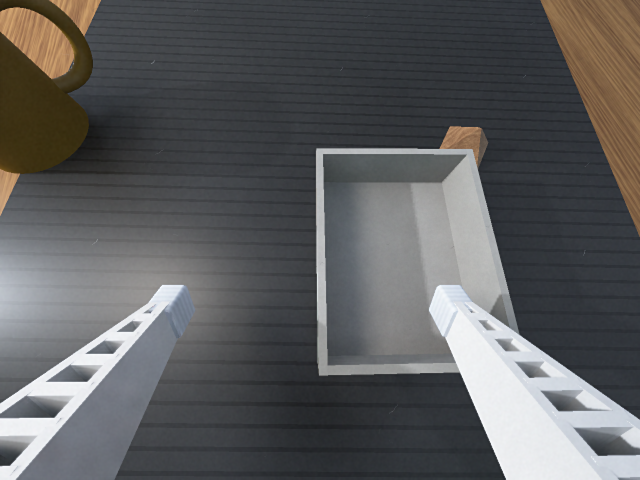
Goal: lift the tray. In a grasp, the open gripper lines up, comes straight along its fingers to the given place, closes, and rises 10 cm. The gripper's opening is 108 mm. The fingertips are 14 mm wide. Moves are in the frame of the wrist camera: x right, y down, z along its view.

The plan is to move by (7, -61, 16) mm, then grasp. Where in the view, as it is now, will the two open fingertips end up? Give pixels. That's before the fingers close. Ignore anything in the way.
(222, 170) and (432, 172)

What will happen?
The fingers miss it, and close on air.

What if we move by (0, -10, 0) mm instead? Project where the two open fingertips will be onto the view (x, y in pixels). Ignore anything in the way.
(191, 275) and (432, 275)
